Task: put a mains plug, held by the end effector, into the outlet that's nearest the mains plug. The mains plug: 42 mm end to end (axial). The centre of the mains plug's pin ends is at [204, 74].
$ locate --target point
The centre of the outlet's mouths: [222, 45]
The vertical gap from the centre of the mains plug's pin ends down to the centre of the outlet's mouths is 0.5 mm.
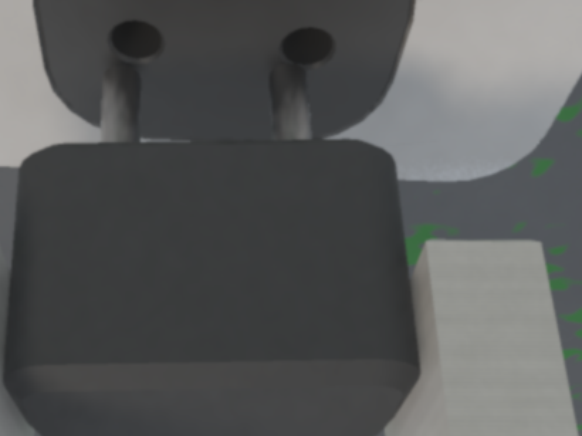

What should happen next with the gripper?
Tilt the mains plug's tail end 3° to the near side, pivoting on its tip. Twist it 2° clockwise, as seen from its tail end. Move the mains plug 1.9 mm right and 3.8 mm to the near side. Then push it straight in.
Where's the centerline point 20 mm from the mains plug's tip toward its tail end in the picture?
[208, 225]
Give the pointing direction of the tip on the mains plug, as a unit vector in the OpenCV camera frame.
[-0.02, -0.93, 0.37]
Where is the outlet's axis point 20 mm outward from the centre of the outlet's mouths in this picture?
[221, 194]
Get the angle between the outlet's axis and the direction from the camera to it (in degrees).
45
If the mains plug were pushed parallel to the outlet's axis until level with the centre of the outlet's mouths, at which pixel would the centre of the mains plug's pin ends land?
[204, 70]
